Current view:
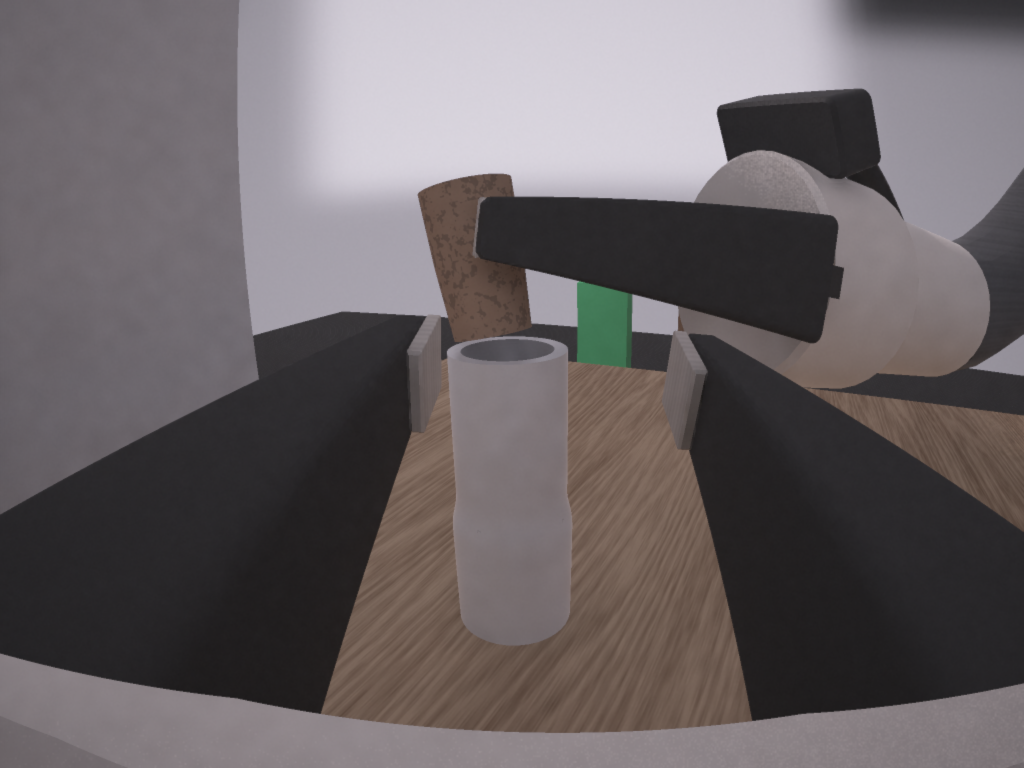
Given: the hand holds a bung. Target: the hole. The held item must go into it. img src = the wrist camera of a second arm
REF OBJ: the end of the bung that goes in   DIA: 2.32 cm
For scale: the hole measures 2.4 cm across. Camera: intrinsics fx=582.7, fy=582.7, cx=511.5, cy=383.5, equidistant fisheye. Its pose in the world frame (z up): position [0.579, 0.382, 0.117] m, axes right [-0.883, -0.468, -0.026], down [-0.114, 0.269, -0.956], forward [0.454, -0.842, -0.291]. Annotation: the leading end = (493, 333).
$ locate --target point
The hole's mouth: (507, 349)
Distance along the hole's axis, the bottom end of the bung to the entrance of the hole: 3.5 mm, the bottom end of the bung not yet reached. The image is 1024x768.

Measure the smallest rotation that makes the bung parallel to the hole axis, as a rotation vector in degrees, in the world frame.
[-2, -12, 0]

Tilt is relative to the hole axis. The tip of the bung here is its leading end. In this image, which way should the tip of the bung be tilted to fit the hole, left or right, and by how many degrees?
Left, 9 degrees

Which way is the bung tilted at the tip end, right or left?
Right

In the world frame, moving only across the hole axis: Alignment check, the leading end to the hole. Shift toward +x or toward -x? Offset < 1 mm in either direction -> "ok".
-x

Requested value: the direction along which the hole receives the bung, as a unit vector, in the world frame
[0.00, 0.00, -1.00]

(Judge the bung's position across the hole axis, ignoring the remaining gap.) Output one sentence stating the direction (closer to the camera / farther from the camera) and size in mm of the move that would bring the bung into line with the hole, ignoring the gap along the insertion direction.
Move it 3.2 mm closer to the camera.

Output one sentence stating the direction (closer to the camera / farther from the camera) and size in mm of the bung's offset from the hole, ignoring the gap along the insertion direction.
The bung is 3.2 mm farther from the camera.

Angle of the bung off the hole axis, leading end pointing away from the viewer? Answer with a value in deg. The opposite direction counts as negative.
-7

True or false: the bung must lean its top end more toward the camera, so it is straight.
True

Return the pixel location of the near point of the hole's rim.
(508, 361)

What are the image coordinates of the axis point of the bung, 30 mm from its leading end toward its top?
(471, 220)

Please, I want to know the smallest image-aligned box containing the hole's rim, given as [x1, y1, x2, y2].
[460, 339, 554, 361]

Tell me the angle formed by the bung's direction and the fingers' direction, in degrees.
105°

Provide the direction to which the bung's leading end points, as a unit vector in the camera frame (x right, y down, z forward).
[0.19, 0.97, 0.17]

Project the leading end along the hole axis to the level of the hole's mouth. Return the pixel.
(493, 347)

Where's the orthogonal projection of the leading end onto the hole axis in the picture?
(507, 335)

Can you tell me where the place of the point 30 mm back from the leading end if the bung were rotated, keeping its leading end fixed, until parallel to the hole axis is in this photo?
(489, 217)
